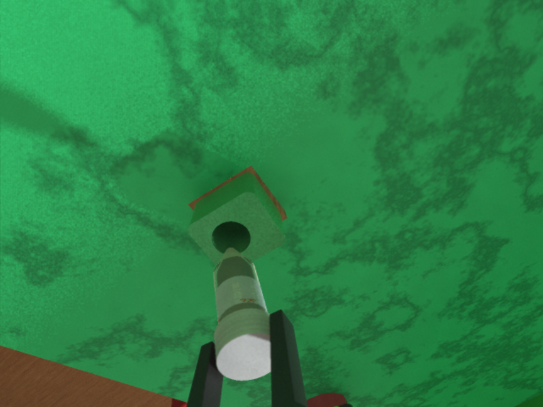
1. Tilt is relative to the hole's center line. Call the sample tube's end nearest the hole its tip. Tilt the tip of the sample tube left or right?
Right
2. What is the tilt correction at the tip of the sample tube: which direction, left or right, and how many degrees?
Right, 9°
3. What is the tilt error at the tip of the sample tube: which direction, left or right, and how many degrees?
Left, 9°
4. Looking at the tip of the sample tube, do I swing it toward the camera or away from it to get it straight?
Away
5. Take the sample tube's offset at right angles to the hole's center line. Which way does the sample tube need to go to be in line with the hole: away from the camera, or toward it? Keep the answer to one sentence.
It needs to go away from the camera.
